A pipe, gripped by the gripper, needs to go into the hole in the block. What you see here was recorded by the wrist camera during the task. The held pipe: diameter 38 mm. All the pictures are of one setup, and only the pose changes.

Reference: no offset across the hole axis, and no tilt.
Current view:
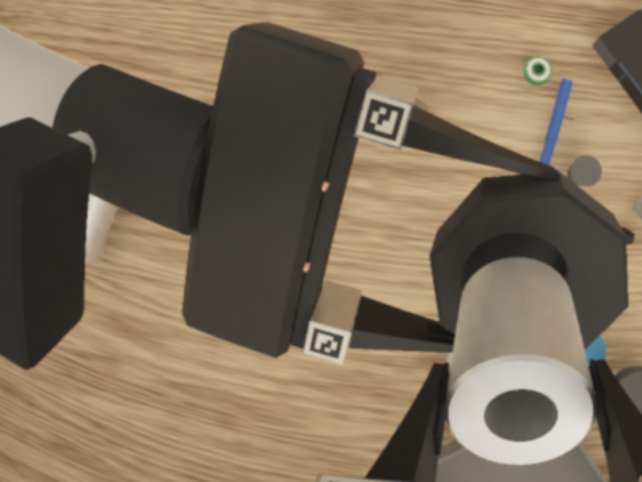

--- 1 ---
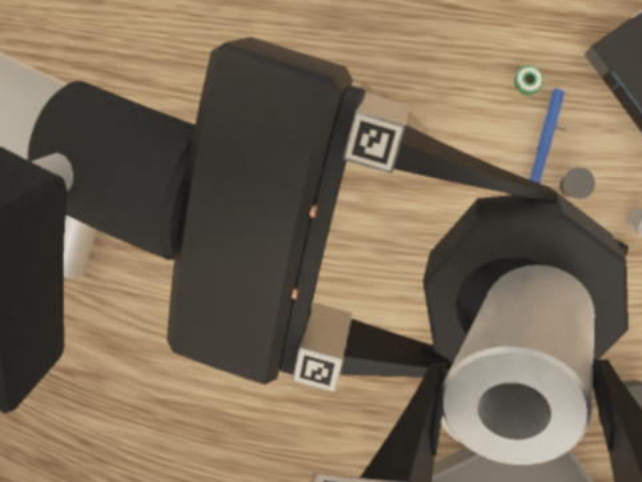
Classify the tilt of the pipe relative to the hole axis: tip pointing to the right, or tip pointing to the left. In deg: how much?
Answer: Right, 10 degrees

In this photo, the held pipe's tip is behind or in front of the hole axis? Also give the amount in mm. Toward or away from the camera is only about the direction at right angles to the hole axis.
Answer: In front, 1 mm
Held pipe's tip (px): [538, 315]
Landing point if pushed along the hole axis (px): [536, 301]
